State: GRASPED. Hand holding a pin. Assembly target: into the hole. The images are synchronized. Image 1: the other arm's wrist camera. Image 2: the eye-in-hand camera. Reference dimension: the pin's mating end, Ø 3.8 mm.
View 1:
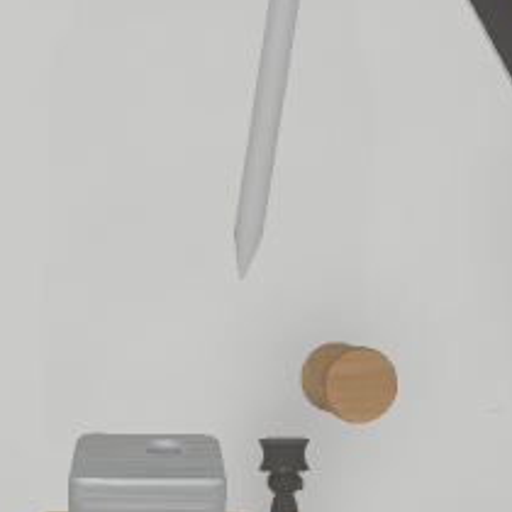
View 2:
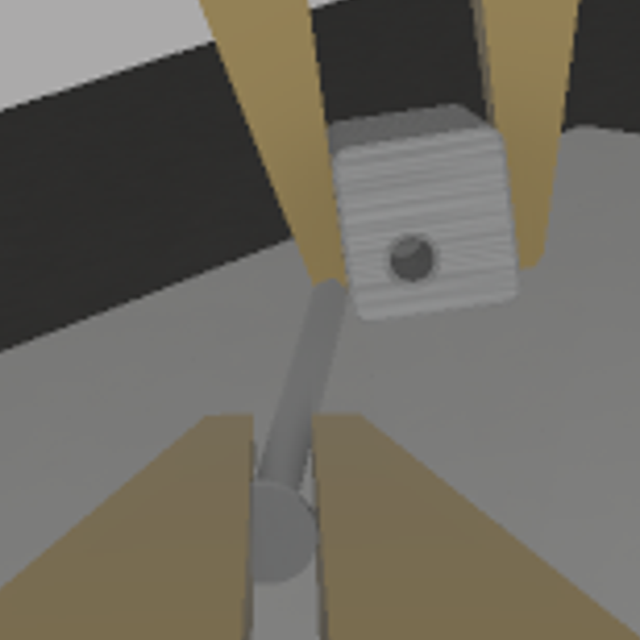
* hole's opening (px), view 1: (164, 447)
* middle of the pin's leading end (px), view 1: (241, 278)
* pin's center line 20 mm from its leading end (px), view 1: (265, 124)
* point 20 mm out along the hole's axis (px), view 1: (166, 307)
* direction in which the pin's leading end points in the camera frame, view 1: [-0.14, 0.97, 0.18]
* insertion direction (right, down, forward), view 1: [-0.01, 0.95, 0.32]
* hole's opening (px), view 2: (412, 260)
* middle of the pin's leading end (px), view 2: (334, 280)
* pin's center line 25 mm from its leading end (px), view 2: (312, 358)
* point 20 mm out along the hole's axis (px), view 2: (424, 286)
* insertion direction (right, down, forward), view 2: [0.03, -0.20, 0.98]
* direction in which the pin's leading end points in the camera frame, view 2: [0.13, -0.35, 0.93]
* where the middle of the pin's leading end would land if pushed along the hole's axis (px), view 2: (329, 249)
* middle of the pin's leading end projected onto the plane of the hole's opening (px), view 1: (235, 453)

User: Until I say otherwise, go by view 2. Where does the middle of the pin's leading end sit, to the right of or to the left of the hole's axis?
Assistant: left

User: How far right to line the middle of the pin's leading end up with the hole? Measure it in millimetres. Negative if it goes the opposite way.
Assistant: 10.2

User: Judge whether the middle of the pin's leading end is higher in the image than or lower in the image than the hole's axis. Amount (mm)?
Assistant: 1.3 mm higher

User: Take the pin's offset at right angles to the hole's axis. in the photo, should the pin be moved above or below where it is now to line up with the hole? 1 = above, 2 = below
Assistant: 2

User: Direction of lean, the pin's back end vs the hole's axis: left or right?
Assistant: left

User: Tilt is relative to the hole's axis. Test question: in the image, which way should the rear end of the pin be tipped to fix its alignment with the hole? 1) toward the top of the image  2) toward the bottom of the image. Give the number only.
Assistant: 1

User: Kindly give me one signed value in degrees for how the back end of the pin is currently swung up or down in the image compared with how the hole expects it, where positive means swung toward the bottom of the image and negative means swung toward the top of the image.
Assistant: +8.9°

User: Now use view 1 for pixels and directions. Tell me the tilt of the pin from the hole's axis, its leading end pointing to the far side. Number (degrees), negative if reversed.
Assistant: -8.3

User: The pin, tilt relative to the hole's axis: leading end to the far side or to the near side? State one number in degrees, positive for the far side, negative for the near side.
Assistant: -8.3
